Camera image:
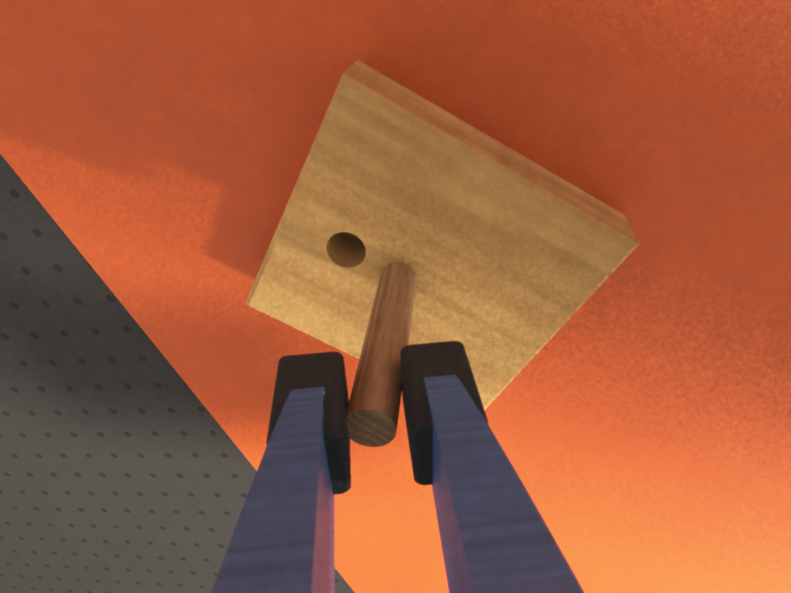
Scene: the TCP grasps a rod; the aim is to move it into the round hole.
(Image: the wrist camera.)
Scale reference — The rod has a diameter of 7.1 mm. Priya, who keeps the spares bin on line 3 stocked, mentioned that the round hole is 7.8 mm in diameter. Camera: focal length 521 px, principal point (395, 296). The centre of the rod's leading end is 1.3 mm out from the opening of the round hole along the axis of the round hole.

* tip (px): (398, 277)
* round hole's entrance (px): (346, 250)
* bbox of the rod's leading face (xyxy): [380, 261, 416, 292]
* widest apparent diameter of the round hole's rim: 40 px
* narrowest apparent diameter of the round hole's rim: 34 px
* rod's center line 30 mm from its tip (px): (378, 383)
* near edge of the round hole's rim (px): (351, 233)
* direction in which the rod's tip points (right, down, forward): [0.10, -0.54, 0.83]
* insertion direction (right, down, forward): [0.14, -0.55, 0.83]
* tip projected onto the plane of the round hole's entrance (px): (399, 274)
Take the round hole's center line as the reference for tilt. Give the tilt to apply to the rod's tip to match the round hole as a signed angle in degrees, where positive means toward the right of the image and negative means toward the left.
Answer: +2°
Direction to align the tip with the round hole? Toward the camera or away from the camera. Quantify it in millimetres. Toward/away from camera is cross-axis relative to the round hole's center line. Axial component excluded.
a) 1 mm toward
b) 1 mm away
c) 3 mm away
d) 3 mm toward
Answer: a
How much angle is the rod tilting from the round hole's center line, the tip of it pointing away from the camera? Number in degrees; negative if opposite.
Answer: 1
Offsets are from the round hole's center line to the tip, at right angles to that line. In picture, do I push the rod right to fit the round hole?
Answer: No
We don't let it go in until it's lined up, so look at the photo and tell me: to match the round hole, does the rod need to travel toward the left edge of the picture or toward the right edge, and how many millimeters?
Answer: Toward the left edge, 11 mm
